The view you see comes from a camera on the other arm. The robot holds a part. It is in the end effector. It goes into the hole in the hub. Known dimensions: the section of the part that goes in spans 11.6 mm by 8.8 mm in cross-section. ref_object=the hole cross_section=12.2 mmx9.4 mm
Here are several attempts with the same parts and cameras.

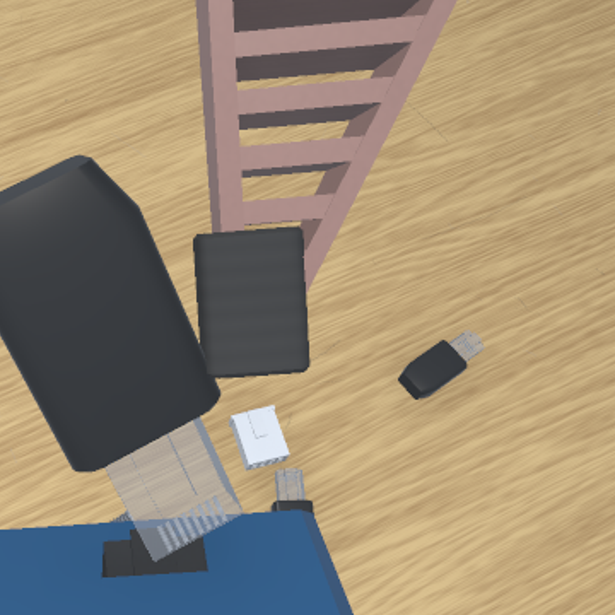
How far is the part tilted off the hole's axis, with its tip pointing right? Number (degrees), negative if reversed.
19

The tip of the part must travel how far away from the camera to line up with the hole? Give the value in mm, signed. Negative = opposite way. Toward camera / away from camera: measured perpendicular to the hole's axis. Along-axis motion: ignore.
-0.2

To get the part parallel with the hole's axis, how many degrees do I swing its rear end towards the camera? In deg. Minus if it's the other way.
-2

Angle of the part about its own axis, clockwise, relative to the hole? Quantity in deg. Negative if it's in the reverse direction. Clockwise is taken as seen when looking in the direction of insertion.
-14
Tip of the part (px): (190, 524)
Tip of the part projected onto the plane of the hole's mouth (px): (192, 552)

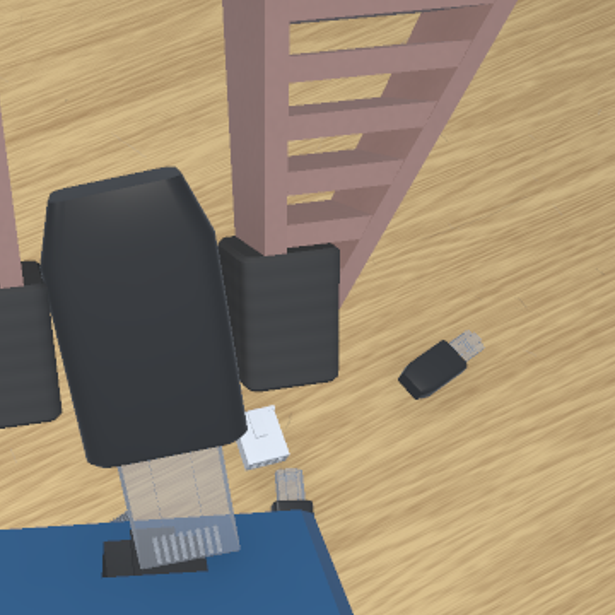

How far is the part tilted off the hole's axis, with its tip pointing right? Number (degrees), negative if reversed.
7

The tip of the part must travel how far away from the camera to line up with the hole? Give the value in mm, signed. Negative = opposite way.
-0.4

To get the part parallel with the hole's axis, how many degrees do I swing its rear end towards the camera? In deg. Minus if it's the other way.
1

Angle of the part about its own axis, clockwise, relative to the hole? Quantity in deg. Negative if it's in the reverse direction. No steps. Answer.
-3
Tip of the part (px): (187, 545)
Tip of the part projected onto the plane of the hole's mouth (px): (187, 551)

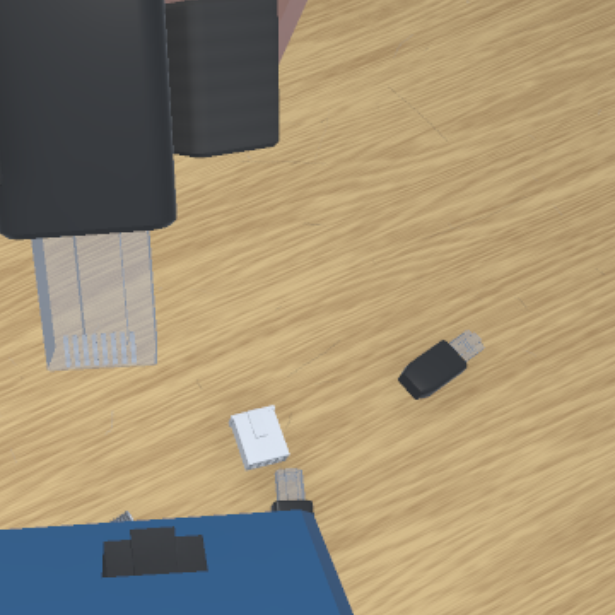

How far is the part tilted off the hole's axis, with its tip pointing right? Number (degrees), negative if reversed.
0

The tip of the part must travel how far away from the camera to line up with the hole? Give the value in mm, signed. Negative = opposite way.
-1.6

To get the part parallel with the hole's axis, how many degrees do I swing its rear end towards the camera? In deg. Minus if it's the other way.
0

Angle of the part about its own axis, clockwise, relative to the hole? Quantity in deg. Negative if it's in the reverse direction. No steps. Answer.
3
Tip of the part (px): (104, 357)
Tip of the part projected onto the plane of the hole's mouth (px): (123, 550)

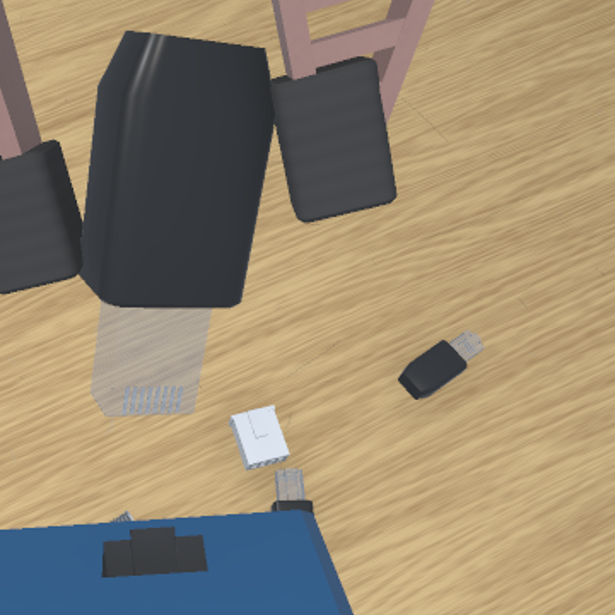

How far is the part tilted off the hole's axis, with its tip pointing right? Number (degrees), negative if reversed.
-12

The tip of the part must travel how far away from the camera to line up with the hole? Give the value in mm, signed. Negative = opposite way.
-11.6

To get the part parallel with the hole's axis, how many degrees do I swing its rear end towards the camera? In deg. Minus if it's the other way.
-1

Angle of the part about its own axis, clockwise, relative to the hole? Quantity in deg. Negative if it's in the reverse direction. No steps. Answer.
-19
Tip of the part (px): (141, 404)
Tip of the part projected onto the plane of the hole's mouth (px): (149, 503)

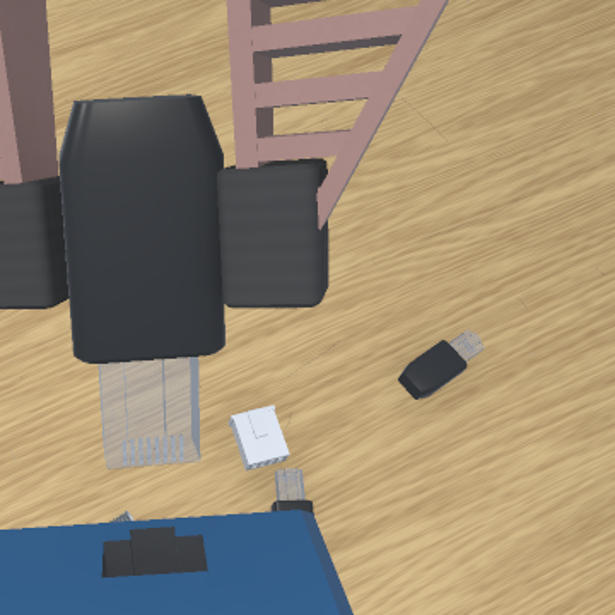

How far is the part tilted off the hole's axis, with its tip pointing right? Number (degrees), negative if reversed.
-2

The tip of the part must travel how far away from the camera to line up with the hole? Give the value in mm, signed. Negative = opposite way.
-10.0

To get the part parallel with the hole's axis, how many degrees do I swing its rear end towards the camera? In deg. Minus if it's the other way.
1

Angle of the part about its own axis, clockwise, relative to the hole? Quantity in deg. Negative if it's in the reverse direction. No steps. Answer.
-5
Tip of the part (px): (150, 454)
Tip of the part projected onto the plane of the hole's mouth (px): (154, 509)

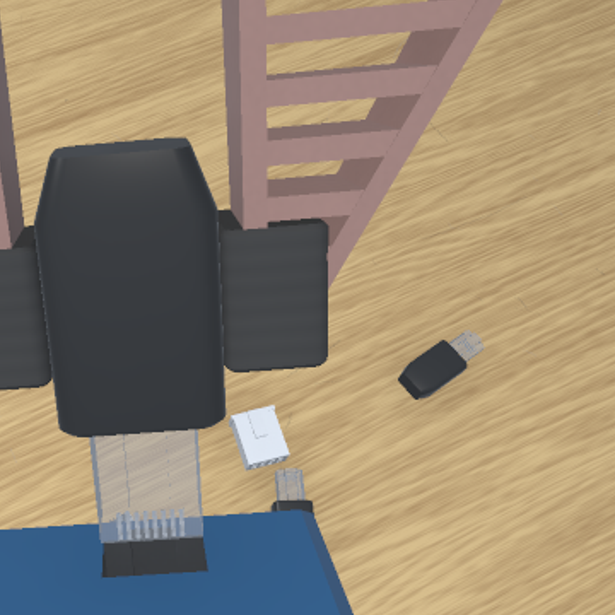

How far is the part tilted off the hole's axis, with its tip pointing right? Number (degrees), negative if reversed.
0

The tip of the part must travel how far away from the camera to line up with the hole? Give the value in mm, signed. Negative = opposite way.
0.0

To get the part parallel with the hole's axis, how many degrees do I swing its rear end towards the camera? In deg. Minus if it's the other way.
0

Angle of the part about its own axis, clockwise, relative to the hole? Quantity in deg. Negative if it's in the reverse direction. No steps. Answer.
0
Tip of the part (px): (151, 525)
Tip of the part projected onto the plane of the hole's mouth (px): (153, 555)

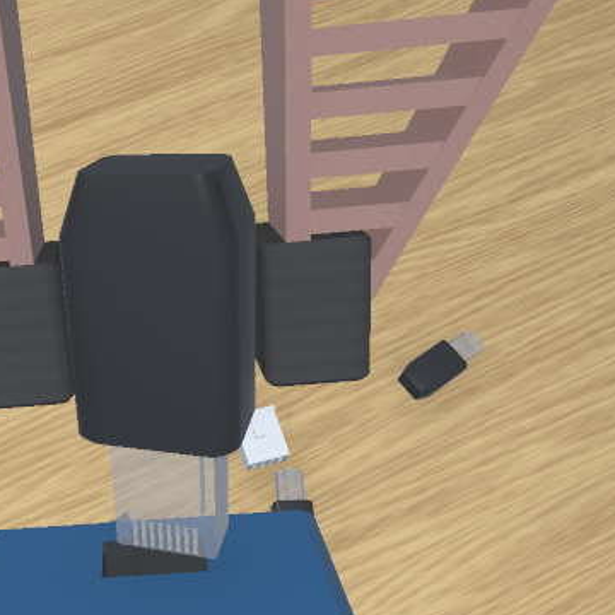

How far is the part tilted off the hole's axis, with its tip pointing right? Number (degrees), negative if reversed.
-1

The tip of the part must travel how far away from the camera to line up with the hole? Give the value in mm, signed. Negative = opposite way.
0.2

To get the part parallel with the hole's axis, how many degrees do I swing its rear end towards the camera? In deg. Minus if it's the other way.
-3

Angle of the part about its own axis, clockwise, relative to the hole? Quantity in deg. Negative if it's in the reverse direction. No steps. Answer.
19
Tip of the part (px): (173, 535)
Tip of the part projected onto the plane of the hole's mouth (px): (175, 555)

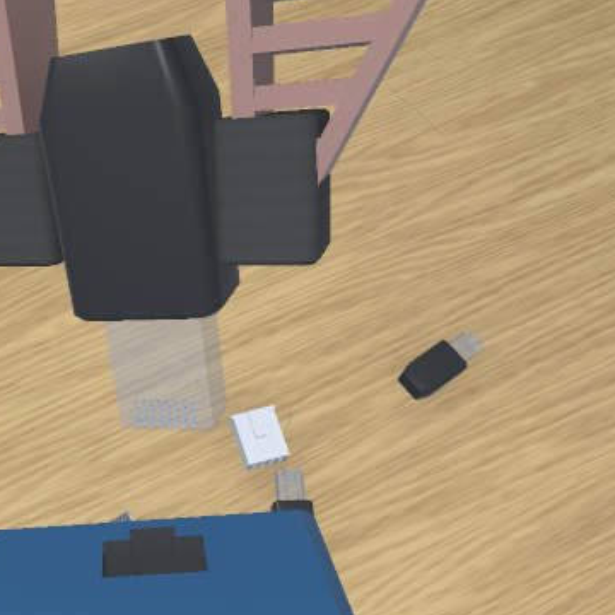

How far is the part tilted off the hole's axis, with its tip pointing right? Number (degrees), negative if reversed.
4

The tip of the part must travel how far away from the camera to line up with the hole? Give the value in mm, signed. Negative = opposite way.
-8.8

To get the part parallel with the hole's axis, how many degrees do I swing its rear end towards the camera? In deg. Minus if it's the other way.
0

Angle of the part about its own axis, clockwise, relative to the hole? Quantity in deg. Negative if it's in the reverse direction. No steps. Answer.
20
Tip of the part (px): (175, 417)
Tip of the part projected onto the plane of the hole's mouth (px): (181, 512)
